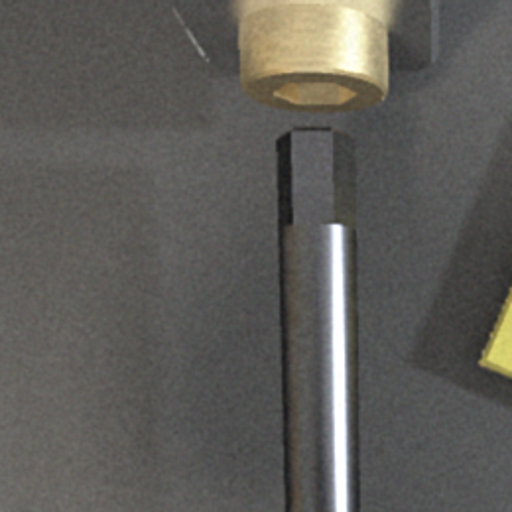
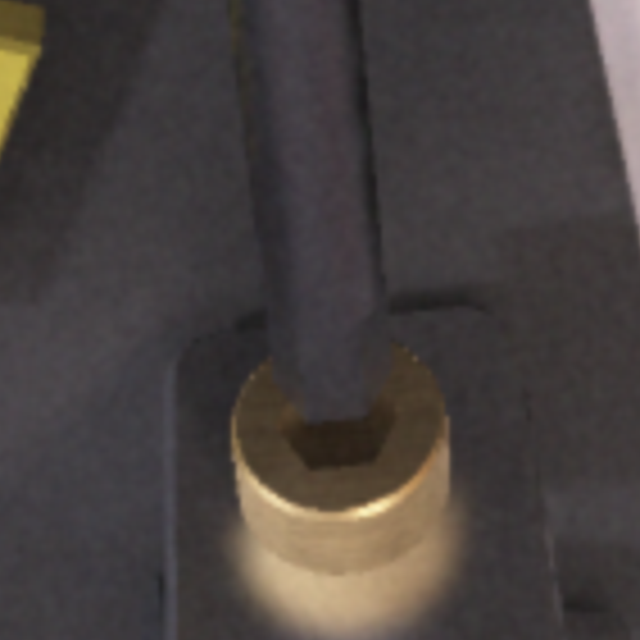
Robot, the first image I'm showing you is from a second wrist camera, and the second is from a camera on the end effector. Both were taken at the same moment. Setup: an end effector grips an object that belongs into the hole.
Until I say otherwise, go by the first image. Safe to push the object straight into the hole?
Yes. It's lined up and straight, so guide it straight in.
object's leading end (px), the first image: (315, 134)
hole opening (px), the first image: (314, 93)
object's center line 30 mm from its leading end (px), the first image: (320, 414)
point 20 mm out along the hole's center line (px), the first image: (318, 285)
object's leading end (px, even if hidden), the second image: (333, 379)
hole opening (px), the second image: (338, 418)
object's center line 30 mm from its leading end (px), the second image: (300, 71)
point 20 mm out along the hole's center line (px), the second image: (317, 222)
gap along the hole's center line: 4 mm
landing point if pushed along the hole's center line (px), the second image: (338, 418)
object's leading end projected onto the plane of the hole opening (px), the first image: (314, 93)
